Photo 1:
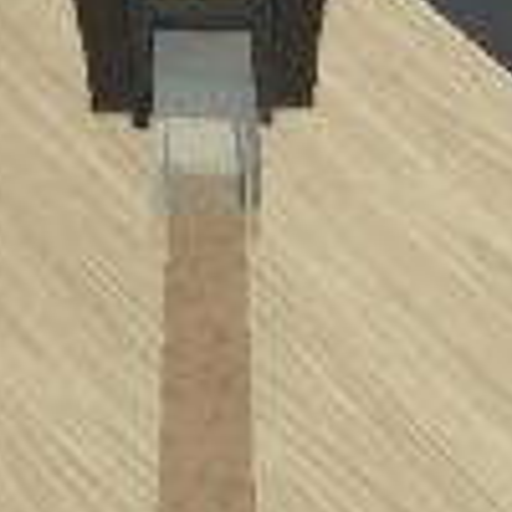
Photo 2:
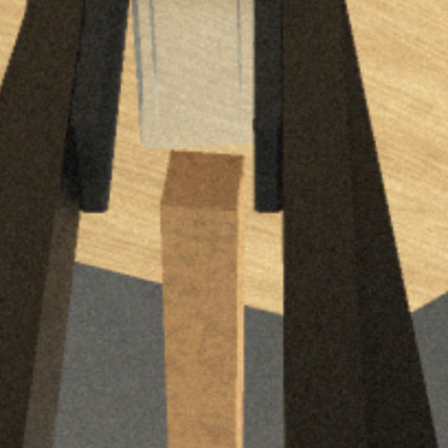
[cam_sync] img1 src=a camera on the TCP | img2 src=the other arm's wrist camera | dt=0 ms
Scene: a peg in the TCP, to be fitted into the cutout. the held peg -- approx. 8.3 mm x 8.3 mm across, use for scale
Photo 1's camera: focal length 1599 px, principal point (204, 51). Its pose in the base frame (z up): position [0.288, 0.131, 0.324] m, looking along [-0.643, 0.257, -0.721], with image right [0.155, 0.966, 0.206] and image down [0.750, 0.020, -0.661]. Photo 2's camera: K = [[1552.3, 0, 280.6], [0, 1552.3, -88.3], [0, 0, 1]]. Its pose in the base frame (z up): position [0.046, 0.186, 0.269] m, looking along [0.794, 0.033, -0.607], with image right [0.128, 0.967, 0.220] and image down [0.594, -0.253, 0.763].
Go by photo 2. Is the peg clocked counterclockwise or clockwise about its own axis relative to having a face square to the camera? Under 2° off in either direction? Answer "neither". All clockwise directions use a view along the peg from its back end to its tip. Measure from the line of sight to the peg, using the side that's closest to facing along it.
counterclockwise
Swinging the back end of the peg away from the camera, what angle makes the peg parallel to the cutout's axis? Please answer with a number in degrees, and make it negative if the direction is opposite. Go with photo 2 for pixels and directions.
-3
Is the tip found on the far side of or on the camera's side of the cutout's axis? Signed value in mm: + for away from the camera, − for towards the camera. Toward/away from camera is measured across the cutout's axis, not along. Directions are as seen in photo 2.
-1.5
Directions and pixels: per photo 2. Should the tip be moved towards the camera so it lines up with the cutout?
no
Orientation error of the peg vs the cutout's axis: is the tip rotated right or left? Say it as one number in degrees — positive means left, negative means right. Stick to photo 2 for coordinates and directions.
-1
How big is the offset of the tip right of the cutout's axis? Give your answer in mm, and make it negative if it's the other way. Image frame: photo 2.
0.2
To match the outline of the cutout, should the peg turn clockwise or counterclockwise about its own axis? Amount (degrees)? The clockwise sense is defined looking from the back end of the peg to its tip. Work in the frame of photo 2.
clockwise, 9°
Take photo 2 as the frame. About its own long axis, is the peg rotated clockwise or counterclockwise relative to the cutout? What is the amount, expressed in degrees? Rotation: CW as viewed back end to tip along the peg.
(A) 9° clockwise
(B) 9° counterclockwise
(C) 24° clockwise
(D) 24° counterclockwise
B
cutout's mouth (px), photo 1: (205, 207)
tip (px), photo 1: (210, 241)
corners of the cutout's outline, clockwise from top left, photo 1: (168, 173), (247, 175), (242, 240), (165, 238)
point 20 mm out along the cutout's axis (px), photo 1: (210, 321)
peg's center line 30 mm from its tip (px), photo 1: (211, 452)
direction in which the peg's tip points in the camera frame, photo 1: [0.00, -0.53, 0.85]
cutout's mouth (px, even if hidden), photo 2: (199, 108)
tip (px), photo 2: (203, 178)
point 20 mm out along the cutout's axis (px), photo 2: (205, 246)
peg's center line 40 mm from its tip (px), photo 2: (206, 409)
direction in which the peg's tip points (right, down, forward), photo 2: [0.02, -0.81, -0.59]
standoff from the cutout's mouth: 8.5 mm
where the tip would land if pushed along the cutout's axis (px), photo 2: (201, 117)
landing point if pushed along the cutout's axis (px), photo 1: (207, 196)
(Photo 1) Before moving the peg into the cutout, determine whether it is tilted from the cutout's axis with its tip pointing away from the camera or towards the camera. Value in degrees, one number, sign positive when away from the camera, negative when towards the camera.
-3
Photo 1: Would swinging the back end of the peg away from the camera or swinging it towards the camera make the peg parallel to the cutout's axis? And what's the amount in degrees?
towards, 3°
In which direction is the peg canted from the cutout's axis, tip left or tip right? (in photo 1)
right
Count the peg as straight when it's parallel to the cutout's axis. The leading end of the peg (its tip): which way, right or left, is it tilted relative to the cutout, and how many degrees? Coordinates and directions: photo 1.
Right, 2°
